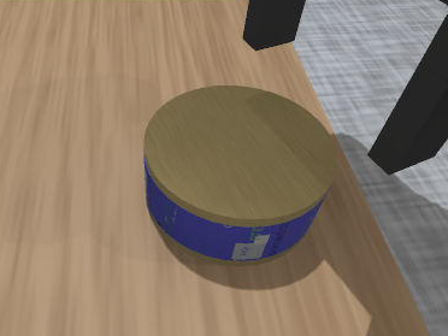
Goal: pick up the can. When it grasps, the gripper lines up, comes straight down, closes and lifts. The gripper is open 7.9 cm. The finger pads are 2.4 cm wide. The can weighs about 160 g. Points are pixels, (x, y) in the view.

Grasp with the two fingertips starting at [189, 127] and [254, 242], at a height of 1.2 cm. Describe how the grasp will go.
A finger hits the can on the way in.
